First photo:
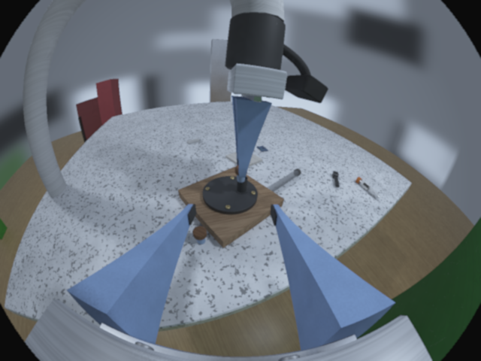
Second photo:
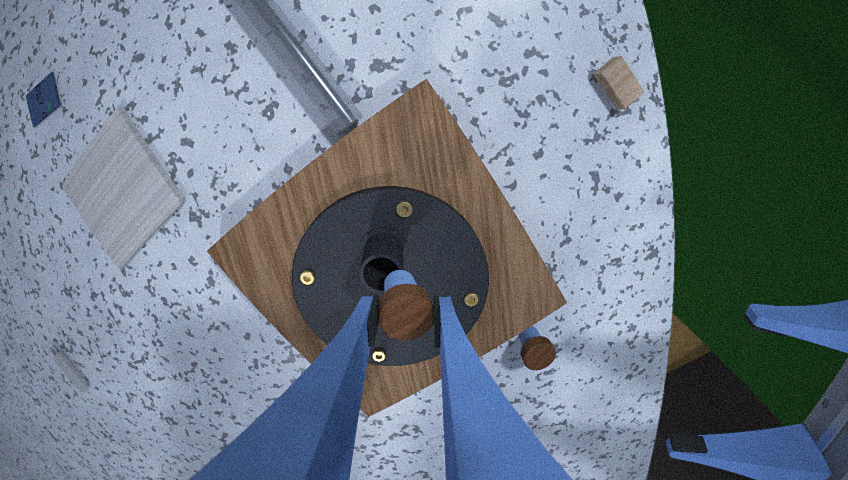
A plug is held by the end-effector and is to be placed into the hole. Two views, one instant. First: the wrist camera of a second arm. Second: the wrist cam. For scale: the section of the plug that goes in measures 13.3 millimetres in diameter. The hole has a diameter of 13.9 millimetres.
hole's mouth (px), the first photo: [242, 177]
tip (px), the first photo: [241, 180]
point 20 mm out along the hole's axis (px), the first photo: [243, 167]
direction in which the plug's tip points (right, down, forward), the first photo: [-0.01, 0.74, 0.67]
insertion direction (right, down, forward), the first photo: [-0.06, 0.81, 0.58]
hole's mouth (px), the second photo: [381, 274]
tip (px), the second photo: [399, 283]
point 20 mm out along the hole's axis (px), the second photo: [379, 300]
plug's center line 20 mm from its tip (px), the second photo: [406, 313]
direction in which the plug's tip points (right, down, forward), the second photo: [-0.16, -0.41, 0.90]
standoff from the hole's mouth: 0.9 mm
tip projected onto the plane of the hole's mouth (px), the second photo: [399, 282]
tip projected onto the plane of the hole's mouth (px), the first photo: [240, 180]
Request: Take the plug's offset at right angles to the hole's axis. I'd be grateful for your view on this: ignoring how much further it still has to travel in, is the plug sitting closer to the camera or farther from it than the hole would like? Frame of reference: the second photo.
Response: farther
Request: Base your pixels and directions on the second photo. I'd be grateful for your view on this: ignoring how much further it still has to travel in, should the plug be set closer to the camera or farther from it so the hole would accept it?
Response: closer
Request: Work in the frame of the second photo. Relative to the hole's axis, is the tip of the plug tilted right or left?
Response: left
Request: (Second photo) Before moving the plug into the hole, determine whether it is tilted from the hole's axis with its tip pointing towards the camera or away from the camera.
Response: towards
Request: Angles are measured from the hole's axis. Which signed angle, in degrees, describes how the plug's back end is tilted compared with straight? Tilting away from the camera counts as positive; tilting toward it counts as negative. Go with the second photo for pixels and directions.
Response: +3.6°
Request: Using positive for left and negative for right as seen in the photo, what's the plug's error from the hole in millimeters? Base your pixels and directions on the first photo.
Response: +2.2 mm
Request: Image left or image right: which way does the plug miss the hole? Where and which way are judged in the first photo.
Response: Image left
